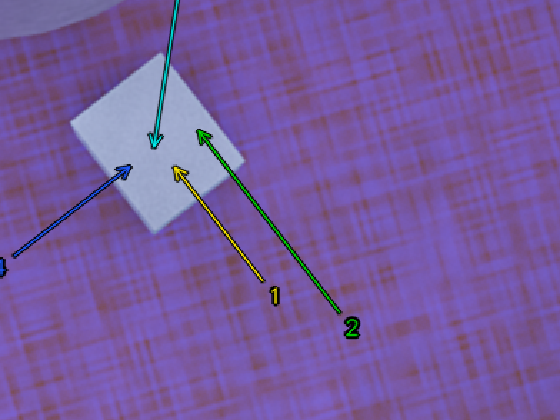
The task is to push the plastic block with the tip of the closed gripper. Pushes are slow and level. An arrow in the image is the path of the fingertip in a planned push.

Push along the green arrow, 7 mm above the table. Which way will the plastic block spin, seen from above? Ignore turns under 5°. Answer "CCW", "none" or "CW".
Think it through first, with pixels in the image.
The push goes from (339, 312) to (198, 131).
In the image, it goes mostly up.
The center of mass is at (157, 147).
The push's line passes right of the center of mass.
Pushing up, right of the center of mass, turns it counterclockwise.
Answer: CCW
